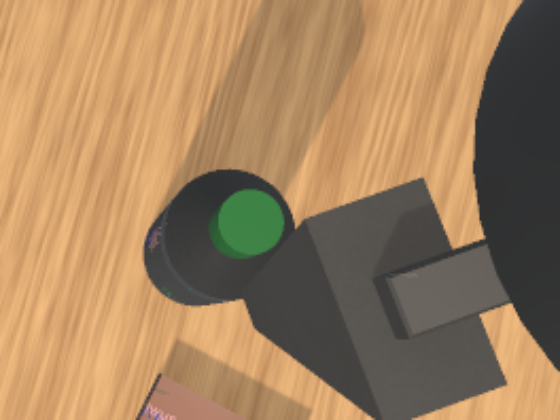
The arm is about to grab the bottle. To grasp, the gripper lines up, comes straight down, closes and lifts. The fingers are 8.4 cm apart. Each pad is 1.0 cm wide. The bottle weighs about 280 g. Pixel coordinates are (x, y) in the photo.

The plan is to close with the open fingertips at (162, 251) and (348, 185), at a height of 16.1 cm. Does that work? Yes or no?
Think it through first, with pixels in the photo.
Way in: clear.
Between the pads: nothing. They close 0.4 cm short of it.
Answer: No
